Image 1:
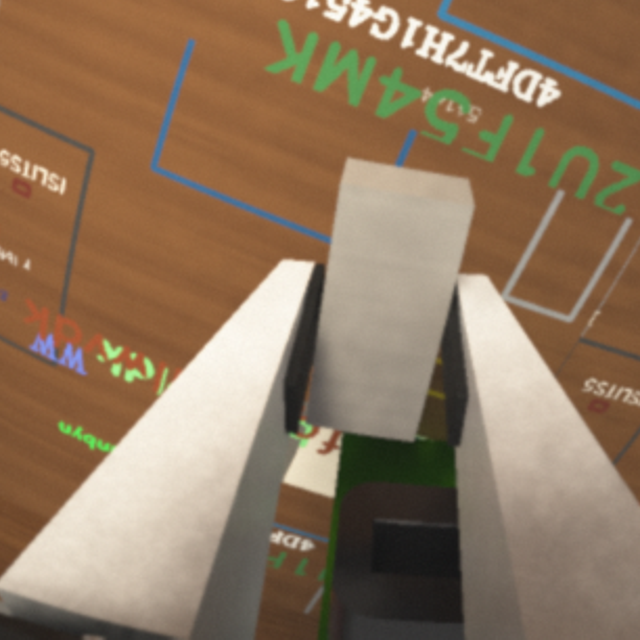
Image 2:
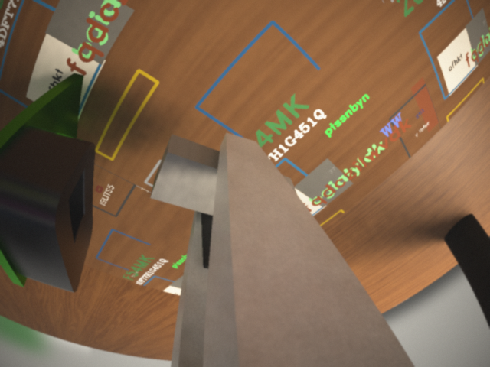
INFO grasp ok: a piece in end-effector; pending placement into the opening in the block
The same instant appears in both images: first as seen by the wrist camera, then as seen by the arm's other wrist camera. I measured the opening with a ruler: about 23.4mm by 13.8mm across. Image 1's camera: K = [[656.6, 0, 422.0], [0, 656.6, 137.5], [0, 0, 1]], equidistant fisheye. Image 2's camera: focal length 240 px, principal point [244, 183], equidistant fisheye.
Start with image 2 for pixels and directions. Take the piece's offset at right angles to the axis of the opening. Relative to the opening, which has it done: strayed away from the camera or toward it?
toward
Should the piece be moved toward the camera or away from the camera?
away from the camera
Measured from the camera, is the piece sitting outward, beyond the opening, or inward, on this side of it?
Inward
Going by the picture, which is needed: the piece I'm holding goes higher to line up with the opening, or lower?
lower
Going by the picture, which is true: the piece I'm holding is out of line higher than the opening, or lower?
higher
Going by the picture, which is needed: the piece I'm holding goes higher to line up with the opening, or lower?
lower
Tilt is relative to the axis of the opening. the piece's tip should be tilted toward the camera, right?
no
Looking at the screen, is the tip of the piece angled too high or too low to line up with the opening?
Too high
